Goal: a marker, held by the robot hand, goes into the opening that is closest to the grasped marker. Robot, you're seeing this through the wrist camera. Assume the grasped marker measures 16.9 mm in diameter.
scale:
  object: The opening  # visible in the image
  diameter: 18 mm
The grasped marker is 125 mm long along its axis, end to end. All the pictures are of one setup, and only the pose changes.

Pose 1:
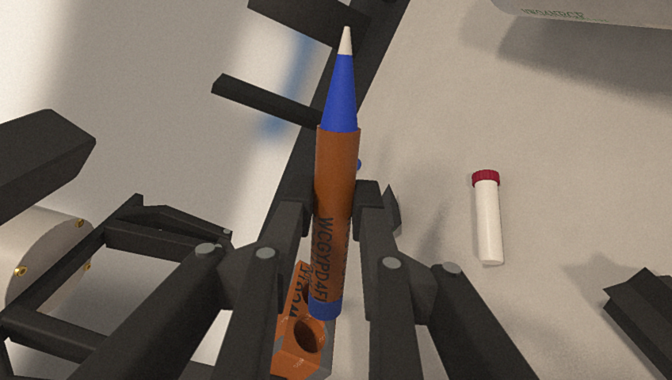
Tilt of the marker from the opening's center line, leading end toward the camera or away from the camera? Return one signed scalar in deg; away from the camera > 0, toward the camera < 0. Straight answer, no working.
9

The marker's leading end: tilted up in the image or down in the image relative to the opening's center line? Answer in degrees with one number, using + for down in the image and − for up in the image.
30

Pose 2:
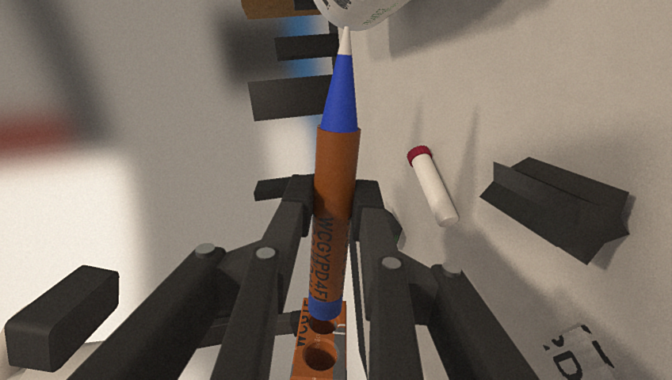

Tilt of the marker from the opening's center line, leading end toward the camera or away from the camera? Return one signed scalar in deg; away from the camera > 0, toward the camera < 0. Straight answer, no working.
0

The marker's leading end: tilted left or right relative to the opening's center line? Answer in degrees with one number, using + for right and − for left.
0

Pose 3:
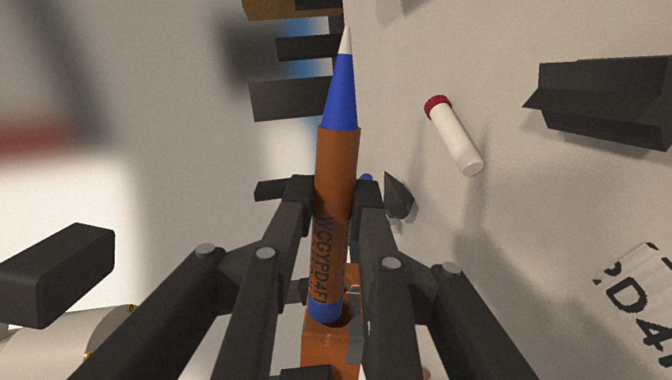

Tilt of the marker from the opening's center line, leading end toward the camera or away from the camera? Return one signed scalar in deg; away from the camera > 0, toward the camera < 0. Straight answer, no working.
-1

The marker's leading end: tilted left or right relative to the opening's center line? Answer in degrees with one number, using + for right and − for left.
0

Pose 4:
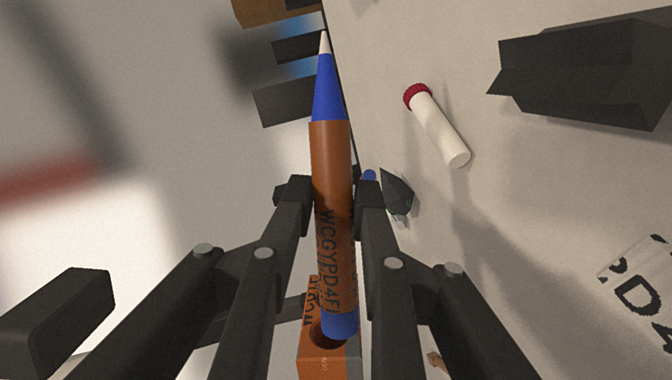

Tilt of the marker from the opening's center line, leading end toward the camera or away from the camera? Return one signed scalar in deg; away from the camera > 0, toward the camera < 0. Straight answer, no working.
-15

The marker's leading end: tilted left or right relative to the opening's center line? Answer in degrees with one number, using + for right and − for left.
-2
